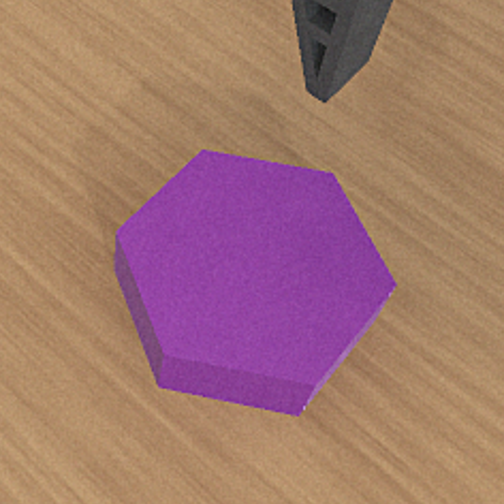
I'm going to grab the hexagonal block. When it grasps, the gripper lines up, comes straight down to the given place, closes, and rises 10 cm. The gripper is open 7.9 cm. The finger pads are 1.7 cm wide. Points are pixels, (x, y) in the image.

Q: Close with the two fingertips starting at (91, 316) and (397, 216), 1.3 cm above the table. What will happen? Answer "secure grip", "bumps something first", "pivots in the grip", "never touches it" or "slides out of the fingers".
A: secure grip
